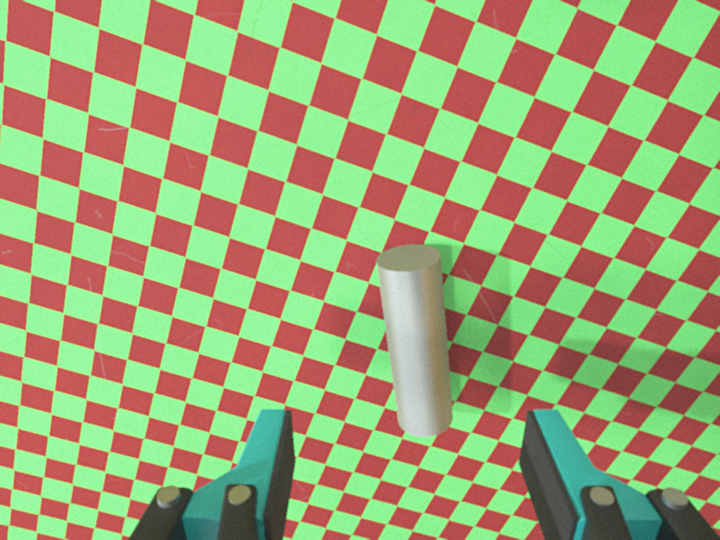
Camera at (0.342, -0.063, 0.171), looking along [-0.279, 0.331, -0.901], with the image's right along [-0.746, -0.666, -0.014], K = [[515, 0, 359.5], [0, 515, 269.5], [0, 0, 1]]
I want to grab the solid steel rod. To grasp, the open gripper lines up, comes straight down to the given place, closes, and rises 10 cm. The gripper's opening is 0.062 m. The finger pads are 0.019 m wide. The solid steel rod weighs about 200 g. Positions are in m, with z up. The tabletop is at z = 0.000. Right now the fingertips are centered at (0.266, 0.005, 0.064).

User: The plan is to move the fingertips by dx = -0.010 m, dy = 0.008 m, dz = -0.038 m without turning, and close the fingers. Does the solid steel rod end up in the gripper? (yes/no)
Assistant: no

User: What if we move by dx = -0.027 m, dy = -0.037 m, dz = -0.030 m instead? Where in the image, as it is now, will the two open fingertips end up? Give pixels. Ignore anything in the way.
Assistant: (446, 345) and (644, 345)

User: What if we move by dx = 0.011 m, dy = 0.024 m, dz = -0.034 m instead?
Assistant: (238, 387) and (420, 387)

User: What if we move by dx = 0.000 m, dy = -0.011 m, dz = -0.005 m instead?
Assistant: (321, 401) and (549, 401)

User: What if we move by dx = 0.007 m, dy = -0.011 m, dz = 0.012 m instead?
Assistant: (290, 433) and (550, 434)

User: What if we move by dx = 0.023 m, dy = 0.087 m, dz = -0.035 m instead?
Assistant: (115, 467) and (279, 468)

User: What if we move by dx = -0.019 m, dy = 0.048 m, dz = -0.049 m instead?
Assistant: (272, 438) and (427, 438)
